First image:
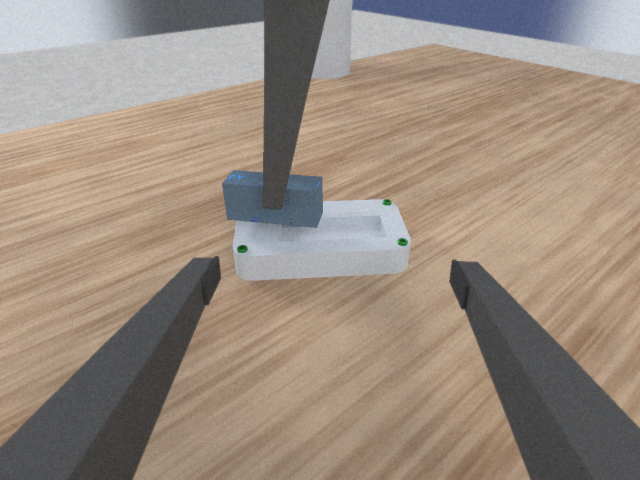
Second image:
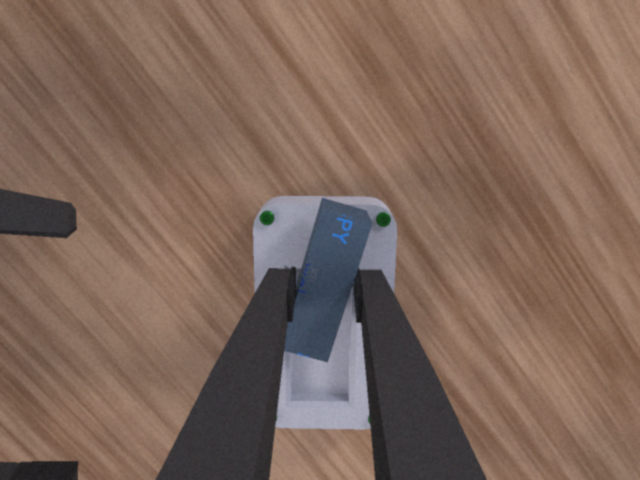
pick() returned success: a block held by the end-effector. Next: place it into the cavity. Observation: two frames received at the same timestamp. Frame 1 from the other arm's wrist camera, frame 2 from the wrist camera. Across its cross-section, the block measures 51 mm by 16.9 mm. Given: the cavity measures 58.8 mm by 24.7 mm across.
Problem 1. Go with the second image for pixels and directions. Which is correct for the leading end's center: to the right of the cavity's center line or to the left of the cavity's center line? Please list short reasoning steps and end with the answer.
Leading end at [324, 268], cavity at [320, 339]
Gap along the axis ≈ 7.0 mm
Pushed straight in, it lands at [324, 262]
Its miss has a component of 2.8 px to the right
Scale that way ≈ 2.53 px/mm
Offset = 2.8 / 2.53 = 1.1 mm
Final answer: Right
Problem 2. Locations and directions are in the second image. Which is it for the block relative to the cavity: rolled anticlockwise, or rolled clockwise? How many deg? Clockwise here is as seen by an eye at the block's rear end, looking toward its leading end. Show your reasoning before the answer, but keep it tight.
Across its leading end, its midline runs from [302, 262] to [346, 274]
Matched to the cavity, that would run from [302, 268] to [347, 268]
So it's rolled about 16° clockwise
Final answer: Clockwise, 16 degrees
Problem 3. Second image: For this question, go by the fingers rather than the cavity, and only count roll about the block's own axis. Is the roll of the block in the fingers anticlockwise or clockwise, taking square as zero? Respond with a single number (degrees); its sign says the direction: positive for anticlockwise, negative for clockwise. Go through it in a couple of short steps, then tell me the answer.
Across its leading end, its midline runs from [302, 262] to [346, 274]
Square in the fingers, that would run from [302, 268] to [347, 268]
So it's rolled about 16° clockwise
Final answer: -16
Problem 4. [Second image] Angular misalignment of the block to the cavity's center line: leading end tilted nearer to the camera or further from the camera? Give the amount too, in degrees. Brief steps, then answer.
If it were straight, the block would be seen about 18° from end-on
It's seen about 17° from end-on
Its rear end leans 18 - 17 = 1° nearer to the camera, so its leading end points further from the camera
Final answer: Further, 1 degree
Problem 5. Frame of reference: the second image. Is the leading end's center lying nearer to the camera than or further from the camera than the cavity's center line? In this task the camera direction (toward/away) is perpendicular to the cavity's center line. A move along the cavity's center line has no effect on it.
Nearer
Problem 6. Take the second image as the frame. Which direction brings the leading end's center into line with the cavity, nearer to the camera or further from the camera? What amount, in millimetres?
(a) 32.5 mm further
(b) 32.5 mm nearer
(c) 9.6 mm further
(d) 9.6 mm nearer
a
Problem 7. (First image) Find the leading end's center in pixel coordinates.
[275, 216]
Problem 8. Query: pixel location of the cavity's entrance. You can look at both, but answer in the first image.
[333, 225]
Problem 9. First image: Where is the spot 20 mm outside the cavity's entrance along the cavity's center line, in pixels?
[333, 194]
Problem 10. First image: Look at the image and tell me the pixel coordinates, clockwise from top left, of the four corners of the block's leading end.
[237, 205], [323, 212], [316, 228], [227, 219]
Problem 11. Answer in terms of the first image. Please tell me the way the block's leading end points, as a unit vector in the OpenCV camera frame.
[0.01, 0.84, 0.54]
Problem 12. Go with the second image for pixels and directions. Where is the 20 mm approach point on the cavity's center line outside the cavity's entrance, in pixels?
[320, 364]
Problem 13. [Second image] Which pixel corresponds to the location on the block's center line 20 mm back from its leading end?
[325, 286]
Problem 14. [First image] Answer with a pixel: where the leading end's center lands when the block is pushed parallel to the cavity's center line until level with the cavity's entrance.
[276, 226]
